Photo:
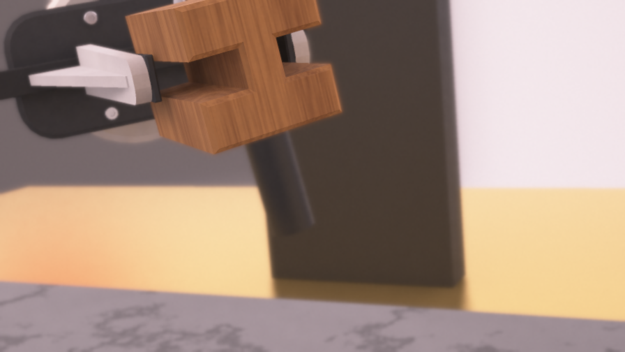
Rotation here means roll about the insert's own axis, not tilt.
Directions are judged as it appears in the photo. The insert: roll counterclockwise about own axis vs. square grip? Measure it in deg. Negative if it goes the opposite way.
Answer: +4.4
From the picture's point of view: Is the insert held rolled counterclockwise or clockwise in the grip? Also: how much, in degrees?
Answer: counterclockwise, 4.4°
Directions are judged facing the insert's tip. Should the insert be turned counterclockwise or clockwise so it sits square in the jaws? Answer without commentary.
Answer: clockwise
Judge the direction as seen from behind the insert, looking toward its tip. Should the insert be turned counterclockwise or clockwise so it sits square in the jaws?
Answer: counterclockwise
